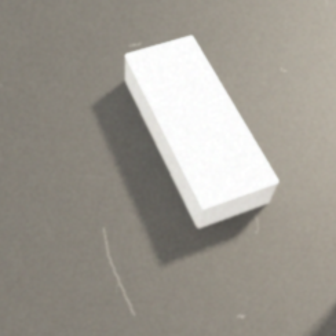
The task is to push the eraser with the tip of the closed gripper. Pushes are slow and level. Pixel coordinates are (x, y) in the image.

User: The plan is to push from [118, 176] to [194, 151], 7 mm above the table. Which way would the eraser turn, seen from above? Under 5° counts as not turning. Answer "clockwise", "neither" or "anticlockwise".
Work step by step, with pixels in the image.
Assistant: In the image, it goes mostly right.
The center of mass is at [194, 126].
The push's line passes below the center of mass.
Pushing right, below the center of mass, turns it counterclockwise.
Answer: anticlockwise
